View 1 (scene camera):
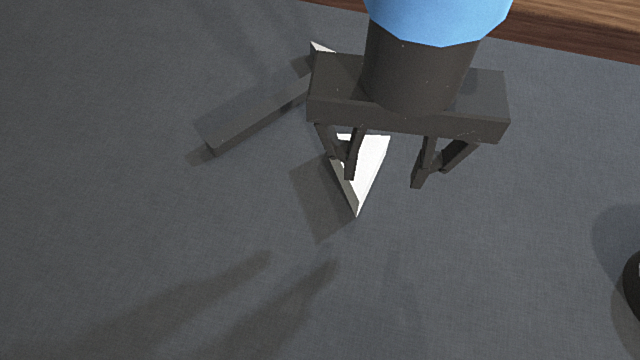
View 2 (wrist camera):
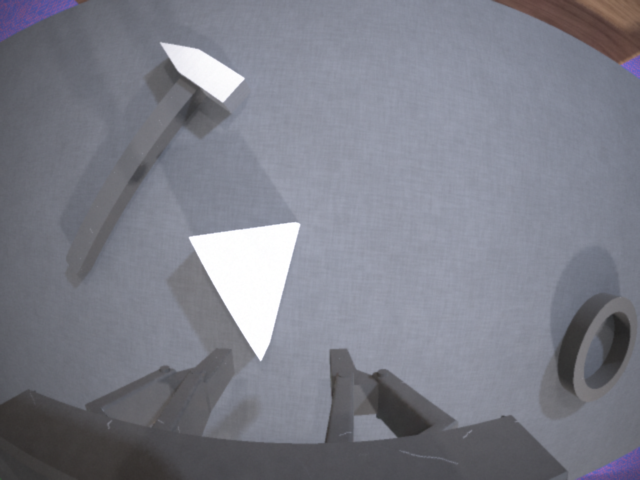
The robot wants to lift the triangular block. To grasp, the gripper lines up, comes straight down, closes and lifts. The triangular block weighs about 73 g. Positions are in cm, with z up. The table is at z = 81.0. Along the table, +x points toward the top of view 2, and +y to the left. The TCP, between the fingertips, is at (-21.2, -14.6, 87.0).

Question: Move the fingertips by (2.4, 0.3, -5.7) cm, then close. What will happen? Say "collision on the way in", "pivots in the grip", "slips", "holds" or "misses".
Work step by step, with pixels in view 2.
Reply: Open fingertips: (250, 294) and (323, 293)
Their height above the table: 0.3 cm
Way in: a finger hits the triangular block at (224, 293).
Answer: collision on the way in
